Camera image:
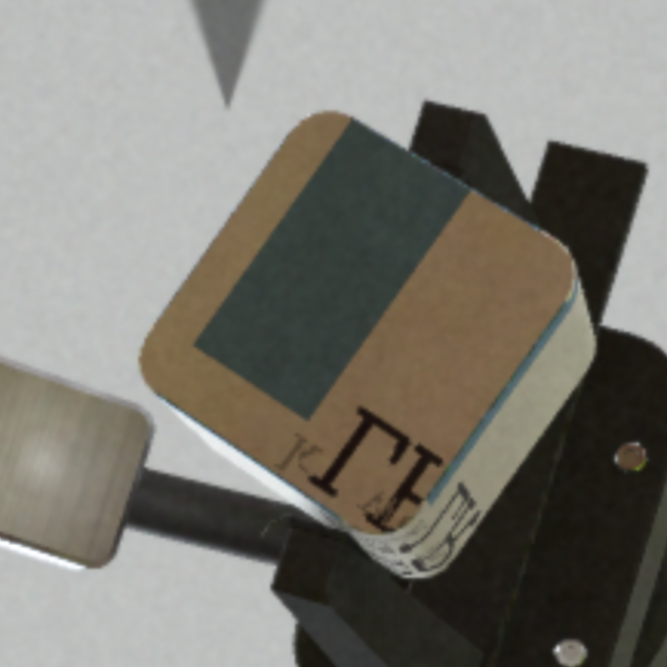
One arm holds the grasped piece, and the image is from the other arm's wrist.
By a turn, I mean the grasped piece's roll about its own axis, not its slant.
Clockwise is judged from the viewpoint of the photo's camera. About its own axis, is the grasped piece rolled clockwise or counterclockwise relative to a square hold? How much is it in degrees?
Clockwise, 17.8°

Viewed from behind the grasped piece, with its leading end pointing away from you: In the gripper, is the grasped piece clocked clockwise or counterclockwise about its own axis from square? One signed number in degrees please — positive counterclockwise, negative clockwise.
17.8
